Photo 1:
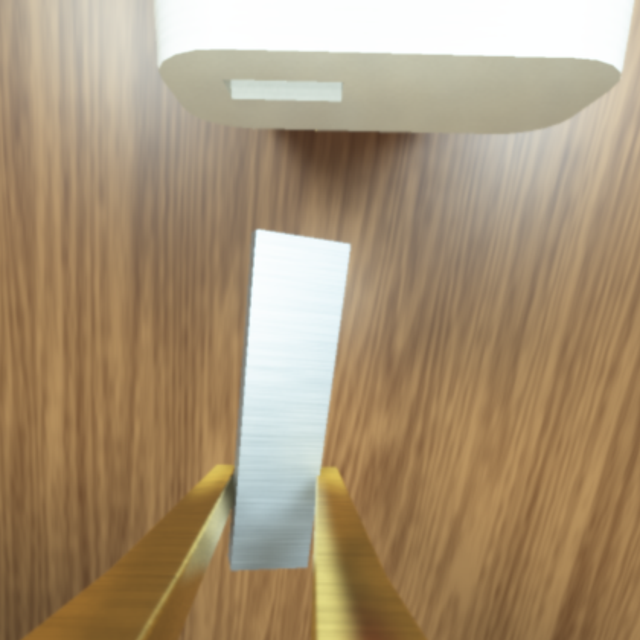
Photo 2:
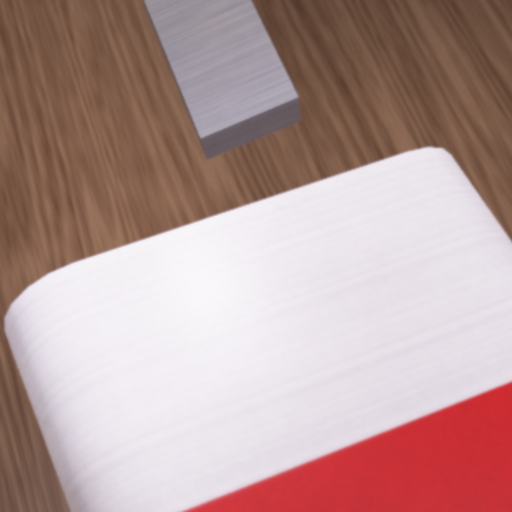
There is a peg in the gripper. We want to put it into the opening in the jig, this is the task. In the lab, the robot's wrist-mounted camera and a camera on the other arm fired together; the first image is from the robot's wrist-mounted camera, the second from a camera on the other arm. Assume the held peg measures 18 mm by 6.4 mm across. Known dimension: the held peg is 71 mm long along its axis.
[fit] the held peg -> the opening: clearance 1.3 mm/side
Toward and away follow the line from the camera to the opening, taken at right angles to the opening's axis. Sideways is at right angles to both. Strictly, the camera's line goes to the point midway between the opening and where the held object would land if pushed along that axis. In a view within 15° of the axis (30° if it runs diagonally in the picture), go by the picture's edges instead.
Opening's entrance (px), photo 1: [284, 90]
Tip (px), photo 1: [300, 238]
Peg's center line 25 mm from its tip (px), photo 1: [287, 367]
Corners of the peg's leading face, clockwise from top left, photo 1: [251, 231], [256, 229], [350, 244], [340, 245]
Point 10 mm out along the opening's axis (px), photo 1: [284, 154]
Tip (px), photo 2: [251, 129]
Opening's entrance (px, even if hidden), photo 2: [329, 232]
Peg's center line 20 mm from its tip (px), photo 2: [215, 50]
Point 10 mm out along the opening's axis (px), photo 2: [302, 187]
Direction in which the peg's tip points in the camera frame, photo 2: [0.27, 0.88, -0.39]
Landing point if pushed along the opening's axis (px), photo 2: [313, 236]
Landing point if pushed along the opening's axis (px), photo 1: [302, 90]

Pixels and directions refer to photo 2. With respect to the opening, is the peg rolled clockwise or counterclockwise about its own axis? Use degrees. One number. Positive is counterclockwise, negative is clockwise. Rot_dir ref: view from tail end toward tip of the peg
-16

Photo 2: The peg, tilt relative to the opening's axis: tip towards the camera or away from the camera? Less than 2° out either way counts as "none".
Towards

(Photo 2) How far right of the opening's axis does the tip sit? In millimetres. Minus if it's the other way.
-2.5

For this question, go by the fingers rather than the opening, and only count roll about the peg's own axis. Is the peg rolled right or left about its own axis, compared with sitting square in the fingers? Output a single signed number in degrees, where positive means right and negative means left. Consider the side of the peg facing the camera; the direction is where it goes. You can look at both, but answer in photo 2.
-16

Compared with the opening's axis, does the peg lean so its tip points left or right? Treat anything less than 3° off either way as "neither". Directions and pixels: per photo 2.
Left

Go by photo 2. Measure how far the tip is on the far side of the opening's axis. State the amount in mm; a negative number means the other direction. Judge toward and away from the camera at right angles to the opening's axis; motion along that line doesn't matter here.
-2.0

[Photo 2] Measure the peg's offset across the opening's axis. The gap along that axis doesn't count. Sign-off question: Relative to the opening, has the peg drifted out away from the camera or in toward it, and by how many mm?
In toward the camera, 2.0 mm
